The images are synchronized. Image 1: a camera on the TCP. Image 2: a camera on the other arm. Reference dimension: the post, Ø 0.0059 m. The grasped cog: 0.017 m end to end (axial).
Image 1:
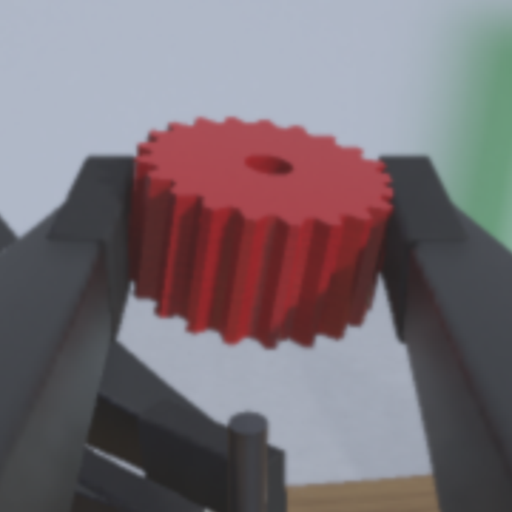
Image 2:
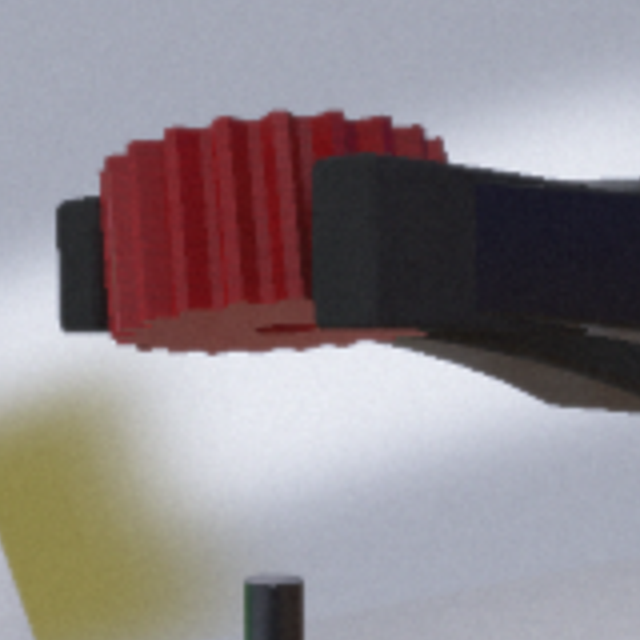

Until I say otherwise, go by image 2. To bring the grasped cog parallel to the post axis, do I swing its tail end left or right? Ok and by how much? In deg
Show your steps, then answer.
Leading end at (286, 328)
10 mm back along its center line: (278, 228)
If it were straight, that would be at (284, 226)
The difference has a component of 6.0 px left
At about 10.42 px/mm, that's 6.0 / 10.42 = 0.6 mm
Its tail end leans asin(0.6 / 10) = 3° that way, so its leading end points right
Answer: 3 degrees right
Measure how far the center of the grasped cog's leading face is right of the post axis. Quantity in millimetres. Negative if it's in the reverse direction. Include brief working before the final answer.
Leading end at (286, 328), post at (274, 579)
Gap along the axis ≈ 24.5 mm
Pushed straight on, it lands at (289, 577)
Its miss has a component of 15.4 px right
Scale that way ≈ 10.16 px/mm
Offset = 15.4 / 10.16 = 1.5 mm
Answer: 1.5
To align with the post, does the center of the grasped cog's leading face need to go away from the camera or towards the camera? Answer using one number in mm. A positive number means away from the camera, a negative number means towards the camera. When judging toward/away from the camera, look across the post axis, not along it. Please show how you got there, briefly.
Image 2: leading end at (286, 328), post at (274, 579)
Image 1: leading end at (248, 279), post at (248, 422)
Let g be the gap along the axis, d the offset away from image 2's camera, and s the offset to the right in image 2
s ≈ 1.5 mm
In image 2 it looks 24.3 mm out along the axis: 0.98 g + 0.18 d = 24.3
In image 1 it looks 0.0 mm across the axis (right is positive): 0.76 d - 0.65 s = 0.0
Solving: g = 24.6 mm, d = 1.3 mm
Answer: -1.3
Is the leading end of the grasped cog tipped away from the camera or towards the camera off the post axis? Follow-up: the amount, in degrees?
9 degrees towards
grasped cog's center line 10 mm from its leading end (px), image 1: (260, 212)
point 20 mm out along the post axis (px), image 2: (271, 375)
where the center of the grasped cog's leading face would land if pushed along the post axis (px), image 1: (248, 430)
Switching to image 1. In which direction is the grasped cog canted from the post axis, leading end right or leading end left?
left
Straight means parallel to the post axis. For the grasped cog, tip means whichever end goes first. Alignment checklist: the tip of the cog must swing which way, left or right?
right
